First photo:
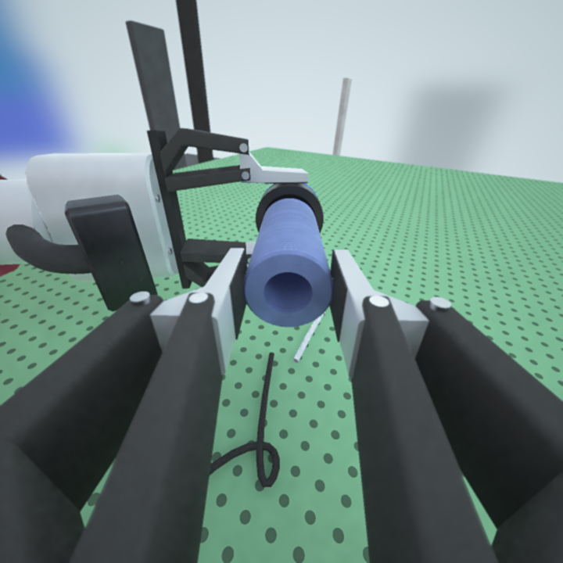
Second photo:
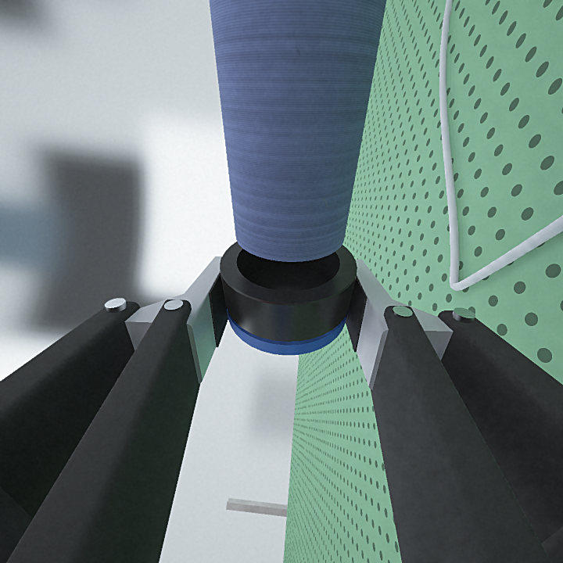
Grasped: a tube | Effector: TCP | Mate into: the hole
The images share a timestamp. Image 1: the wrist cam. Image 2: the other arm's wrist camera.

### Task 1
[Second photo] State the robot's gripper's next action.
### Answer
It's lined up and straight, so guide it straight in.
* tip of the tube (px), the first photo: (289, 225)
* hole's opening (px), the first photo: (289, 220)
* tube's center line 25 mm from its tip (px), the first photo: (289, 240)
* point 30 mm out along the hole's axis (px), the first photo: (289, 236)
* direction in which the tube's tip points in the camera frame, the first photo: [0.03, -0.50, 0.86]
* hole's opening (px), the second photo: (288, 258)
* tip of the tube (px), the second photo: (289, 232)
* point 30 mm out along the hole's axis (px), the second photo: (290, 163)
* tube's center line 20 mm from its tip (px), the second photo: (291, 164)
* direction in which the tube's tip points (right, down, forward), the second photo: [-0.01, 0.79, 0.61]
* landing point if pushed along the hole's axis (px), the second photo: (289, 258)
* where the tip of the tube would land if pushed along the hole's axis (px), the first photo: (289, 221)
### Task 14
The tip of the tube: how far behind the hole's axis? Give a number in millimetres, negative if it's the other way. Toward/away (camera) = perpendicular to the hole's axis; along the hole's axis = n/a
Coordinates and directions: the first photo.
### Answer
0.3
